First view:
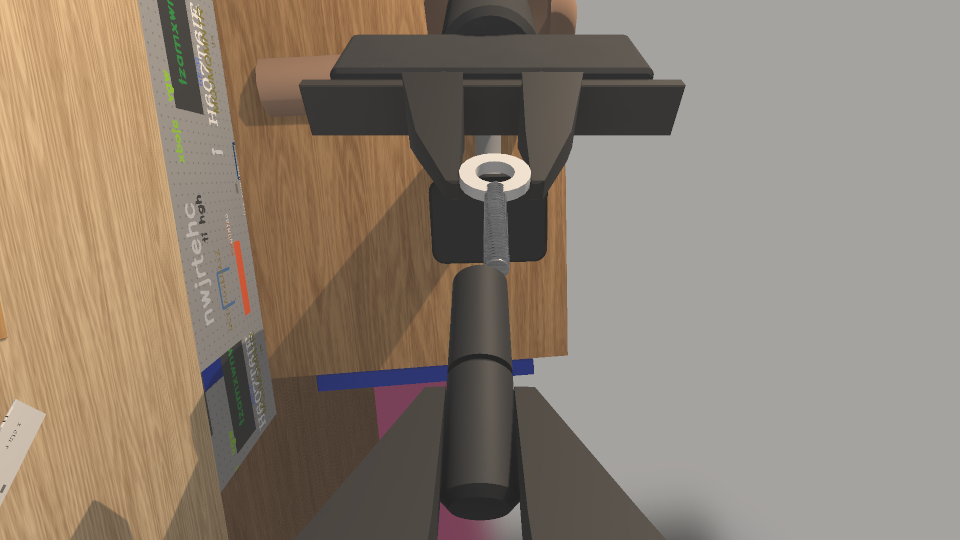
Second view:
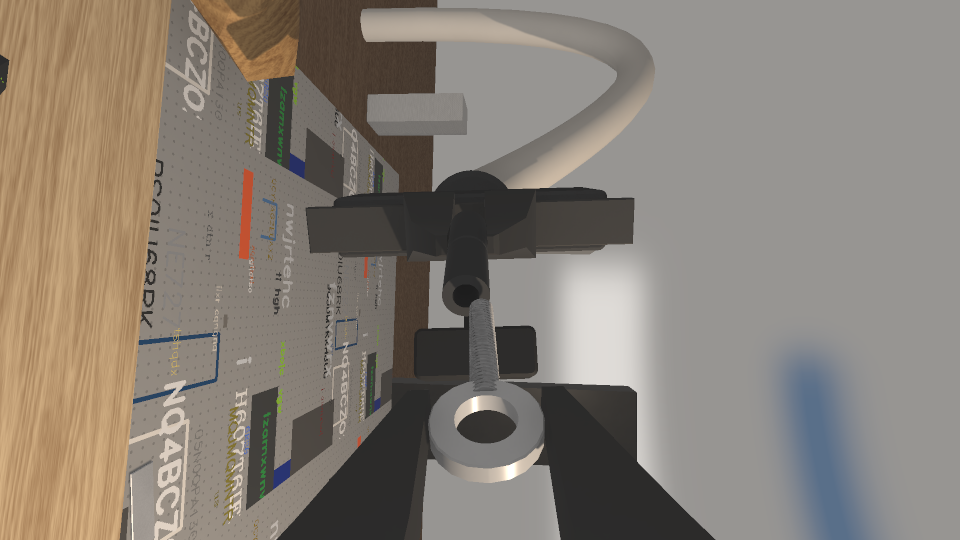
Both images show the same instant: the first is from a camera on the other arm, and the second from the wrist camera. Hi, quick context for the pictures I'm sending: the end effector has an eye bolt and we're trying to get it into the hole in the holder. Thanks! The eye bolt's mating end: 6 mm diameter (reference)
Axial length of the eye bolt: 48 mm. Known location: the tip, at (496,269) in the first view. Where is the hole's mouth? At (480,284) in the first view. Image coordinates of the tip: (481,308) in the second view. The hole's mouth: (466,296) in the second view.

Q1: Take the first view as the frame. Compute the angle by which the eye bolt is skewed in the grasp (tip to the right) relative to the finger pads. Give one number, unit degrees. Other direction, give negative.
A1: -1
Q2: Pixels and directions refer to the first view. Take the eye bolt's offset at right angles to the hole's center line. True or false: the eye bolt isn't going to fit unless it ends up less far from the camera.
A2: False
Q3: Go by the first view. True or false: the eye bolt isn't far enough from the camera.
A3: True
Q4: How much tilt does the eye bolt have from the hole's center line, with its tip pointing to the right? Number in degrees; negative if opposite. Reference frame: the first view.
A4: -1
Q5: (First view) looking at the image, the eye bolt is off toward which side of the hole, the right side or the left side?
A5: the right side
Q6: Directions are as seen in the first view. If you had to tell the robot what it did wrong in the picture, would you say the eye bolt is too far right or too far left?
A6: I'd say it's too far right.
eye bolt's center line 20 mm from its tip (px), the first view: (495,215)
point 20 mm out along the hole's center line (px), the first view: (480,228)
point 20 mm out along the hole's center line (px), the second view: (464,344)
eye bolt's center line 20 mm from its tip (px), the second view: (483,360)
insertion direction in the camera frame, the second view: [-0.01, -0.46, 0.89]
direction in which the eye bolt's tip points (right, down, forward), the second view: [-0.02, -0.46, 0.89]
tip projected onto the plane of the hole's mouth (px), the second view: (480,302)
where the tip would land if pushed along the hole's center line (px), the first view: (496,278)
